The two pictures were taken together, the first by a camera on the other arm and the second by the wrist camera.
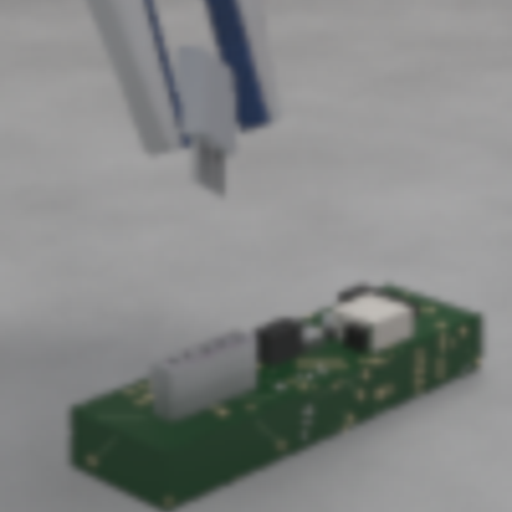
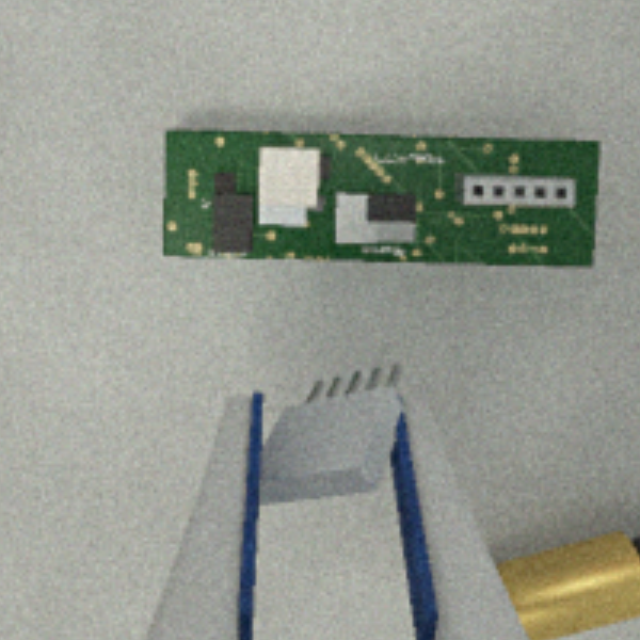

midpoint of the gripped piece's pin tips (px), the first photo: (208, 189)
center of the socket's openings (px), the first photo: (205, 347)
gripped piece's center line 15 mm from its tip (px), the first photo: (207, 108)
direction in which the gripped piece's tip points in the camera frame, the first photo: [0.03, 0.96, -0.26]
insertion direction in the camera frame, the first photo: [-0.01, 0.97, 0.25]
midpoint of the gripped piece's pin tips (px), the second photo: (358, 374)
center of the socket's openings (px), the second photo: (520, 192)
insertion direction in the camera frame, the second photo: [0.00, -0.09, 1.00]
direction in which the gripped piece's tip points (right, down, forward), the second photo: [0.35, -0.43, 0.83]
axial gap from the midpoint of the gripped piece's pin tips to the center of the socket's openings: 14.2 mm
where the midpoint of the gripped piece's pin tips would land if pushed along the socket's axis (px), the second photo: (351, 349)
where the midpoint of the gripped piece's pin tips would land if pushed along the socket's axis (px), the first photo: (209, 264)
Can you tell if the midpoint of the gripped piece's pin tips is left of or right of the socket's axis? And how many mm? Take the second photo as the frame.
28.4 mm left
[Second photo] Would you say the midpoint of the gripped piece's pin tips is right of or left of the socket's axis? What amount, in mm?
28.4 mm left
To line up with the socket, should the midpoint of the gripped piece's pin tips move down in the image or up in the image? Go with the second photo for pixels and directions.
up
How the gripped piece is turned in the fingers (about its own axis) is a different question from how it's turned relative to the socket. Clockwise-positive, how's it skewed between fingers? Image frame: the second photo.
-31°
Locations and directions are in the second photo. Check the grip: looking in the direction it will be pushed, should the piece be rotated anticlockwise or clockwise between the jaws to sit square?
It should be rotated clockwise between the jaws.
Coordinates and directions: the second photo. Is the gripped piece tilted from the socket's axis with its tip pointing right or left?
right
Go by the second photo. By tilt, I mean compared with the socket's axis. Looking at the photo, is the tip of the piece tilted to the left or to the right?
To the right.
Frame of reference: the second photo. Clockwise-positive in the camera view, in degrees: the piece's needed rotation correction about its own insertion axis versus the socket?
26°
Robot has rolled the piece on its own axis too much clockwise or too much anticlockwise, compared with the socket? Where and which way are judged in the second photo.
anticlockwise
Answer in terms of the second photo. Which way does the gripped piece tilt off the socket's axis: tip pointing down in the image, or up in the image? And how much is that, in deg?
21° up
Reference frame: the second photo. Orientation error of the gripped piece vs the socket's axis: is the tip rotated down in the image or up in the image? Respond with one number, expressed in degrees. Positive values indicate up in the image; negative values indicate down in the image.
21
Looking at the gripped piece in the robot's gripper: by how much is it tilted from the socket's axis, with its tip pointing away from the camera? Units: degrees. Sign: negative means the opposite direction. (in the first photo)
-30
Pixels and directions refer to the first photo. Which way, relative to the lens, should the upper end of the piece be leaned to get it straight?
Toward the lens
